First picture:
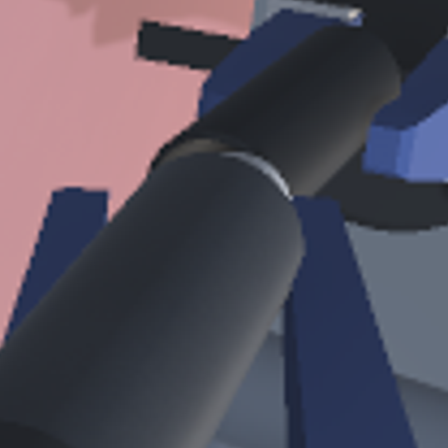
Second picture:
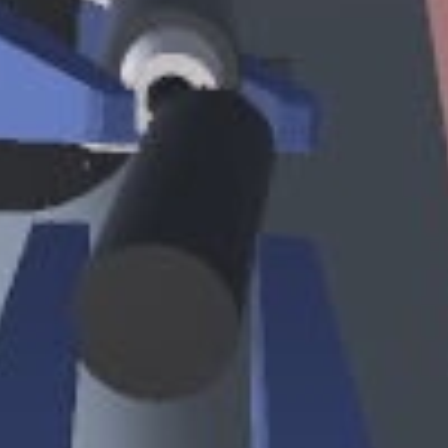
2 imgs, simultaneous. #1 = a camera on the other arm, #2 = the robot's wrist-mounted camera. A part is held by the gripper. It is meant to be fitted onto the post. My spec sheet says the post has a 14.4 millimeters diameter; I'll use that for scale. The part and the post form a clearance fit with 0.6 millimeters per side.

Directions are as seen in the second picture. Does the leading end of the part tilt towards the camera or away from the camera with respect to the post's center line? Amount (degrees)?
away, 1°
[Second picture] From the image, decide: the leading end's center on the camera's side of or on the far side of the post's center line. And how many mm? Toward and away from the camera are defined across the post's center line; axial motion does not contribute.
far side, 4.4 mm
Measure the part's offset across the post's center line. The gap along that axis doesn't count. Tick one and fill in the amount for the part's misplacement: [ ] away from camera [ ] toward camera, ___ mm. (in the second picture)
Away from camera, 4.4 mm
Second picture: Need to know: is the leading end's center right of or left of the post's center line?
right
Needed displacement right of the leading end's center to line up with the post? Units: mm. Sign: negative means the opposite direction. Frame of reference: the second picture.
-5.0
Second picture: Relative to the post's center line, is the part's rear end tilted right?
no
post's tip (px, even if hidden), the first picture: [251, 183]
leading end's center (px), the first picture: [209, 199]
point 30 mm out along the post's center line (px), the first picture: [301, 110]
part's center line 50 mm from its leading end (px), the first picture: [330, 93]
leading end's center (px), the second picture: [209, 149]
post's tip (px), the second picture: [171, 114]
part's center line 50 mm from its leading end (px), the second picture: [162, 295]
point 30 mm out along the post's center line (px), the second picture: [170, 192]
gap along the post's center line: 1.8 mm
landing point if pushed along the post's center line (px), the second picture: [209, 145]
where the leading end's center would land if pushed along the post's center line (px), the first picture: [205, 204]
